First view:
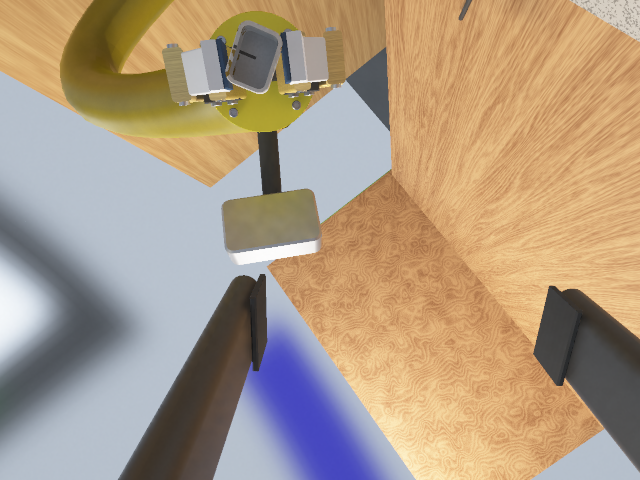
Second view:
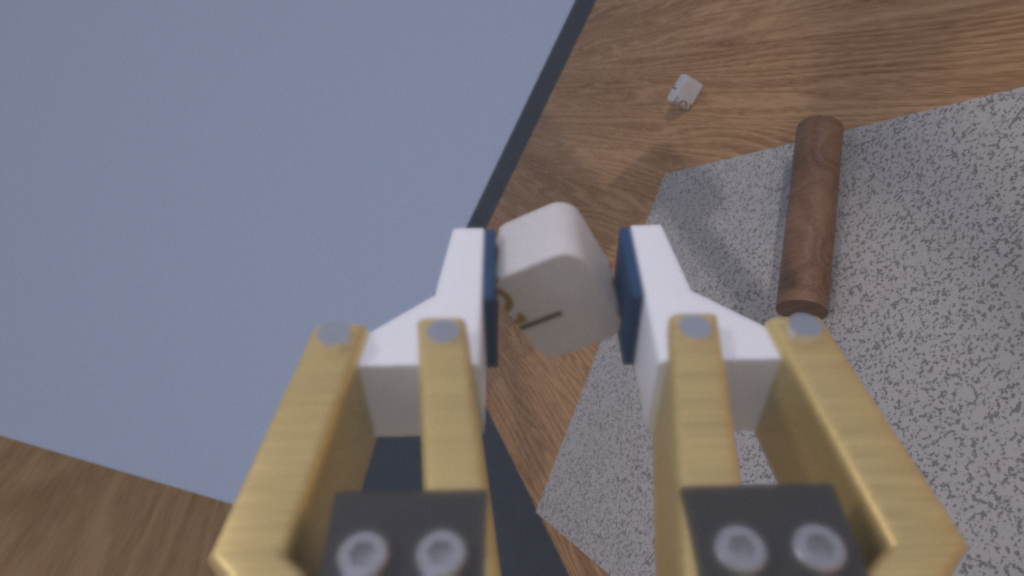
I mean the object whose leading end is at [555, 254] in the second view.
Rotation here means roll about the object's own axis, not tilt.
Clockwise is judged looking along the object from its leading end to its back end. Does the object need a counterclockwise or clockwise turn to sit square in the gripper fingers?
Counterclockwise
